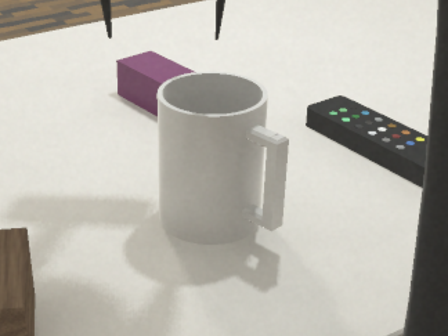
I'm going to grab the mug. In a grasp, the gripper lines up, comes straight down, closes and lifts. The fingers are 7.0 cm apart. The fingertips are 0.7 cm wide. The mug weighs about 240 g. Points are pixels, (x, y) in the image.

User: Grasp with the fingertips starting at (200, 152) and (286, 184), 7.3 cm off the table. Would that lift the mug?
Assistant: No.
